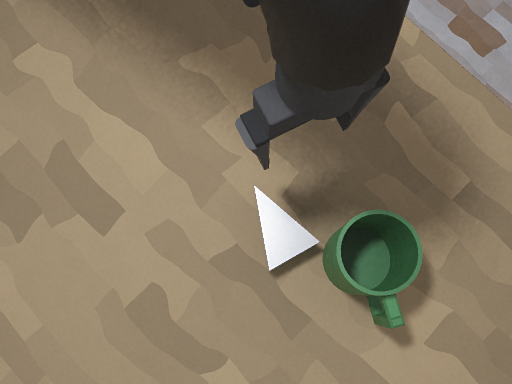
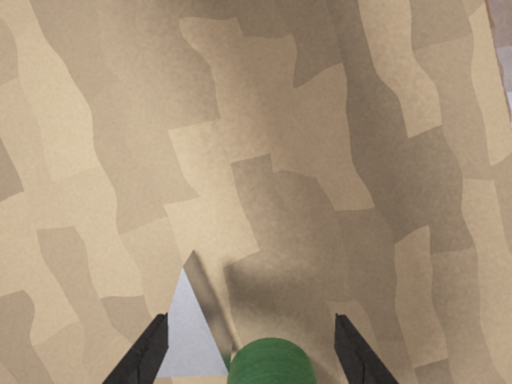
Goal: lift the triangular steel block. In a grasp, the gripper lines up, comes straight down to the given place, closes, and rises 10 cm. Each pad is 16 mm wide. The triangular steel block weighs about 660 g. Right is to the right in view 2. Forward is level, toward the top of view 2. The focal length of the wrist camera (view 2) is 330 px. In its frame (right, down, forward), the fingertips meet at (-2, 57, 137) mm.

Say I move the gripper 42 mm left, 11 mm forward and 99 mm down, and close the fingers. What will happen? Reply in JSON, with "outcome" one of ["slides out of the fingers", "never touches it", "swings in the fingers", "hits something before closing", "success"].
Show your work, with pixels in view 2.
Open fingertips: (144, 241) and (242, 242)
Their height above the table: 20 mm
Way in: clear.
Between the pads: nothing. They close 3 mm to the side of it.
Answer: {"outcome": "never touches it"}

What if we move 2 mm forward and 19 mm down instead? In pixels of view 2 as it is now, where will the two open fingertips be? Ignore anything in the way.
(178, 305) and (325, 305)

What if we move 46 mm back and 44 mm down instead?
(191, 364) and (313, 365)

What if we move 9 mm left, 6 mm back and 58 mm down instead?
(177, 287) and (294, 287)
